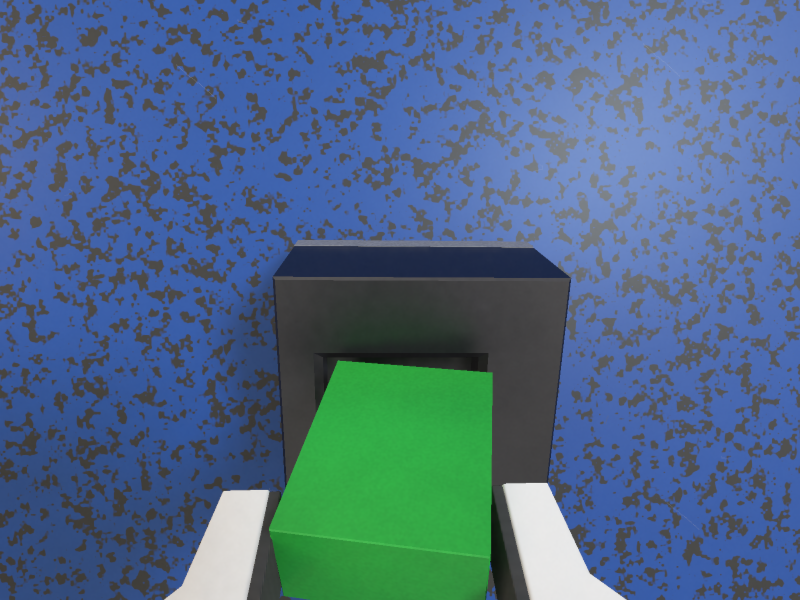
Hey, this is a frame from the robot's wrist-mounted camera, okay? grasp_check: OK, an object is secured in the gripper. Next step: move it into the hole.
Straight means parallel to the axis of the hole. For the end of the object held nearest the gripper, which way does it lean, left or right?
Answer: left
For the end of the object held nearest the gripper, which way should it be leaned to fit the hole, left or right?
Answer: right
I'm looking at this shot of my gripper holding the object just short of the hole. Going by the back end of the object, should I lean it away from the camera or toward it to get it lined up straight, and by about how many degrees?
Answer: Toward the camera, 12°
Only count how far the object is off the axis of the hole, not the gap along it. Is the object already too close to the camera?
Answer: Yes
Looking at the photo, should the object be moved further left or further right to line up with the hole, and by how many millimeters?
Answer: Further left, 3 mm
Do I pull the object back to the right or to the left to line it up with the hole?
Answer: left
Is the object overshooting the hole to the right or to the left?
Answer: right
